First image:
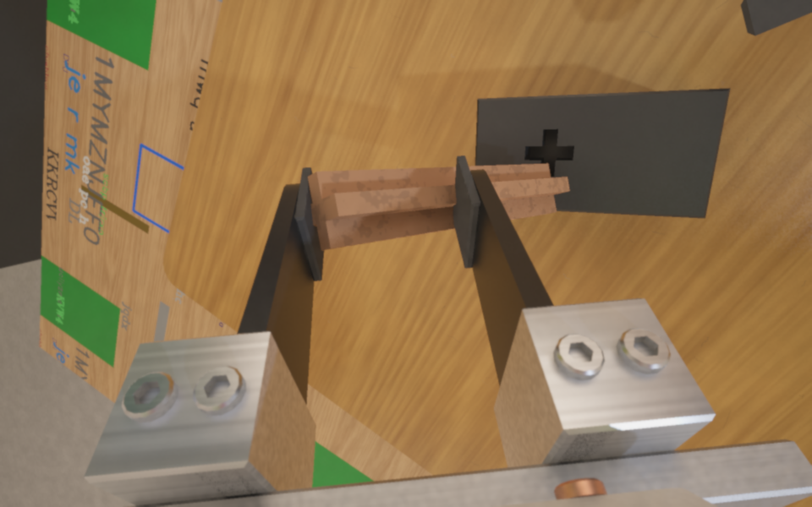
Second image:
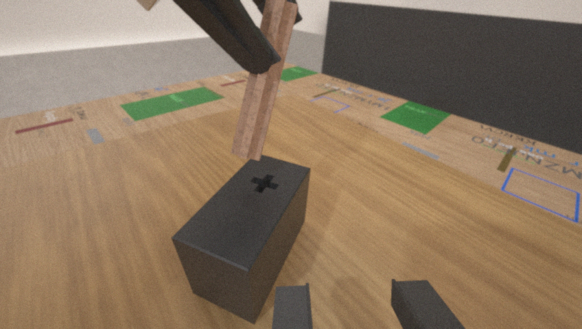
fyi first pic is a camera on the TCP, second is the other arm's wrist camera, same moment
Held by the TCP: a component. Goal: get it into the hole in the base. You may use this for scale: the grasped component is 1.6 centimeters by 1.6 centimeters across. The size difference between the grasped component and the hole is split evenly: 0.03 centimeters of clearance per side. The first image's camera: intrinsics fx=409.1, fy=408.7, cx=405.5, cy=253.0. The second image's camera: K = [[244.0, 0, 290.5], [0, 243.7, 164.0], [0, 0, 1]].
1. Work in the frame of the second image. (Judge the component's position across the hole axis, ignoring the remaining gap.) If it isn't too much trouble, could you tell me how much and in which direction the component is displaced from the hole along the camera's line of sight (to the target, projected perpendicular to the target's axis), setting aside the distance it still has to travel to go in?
5.1 mm away from the camera

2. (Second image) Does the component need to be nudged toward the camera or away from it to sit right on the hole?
Toward it

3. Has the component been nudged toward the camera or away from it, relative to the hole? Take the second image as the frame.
Away from it

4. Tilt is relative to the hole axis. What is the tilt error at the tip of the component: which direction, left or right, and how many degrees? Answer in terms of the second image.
Left, 17°

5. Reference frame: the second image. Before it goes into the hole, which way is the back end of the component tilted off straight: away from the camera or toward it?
The back end is tilted 27° away from the camera.

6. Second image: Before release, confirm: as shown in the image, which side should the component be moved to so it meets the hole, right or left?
Right

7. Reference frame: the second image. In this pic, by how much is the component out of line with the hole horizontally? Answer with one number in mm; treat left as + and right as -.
+9.8 mm
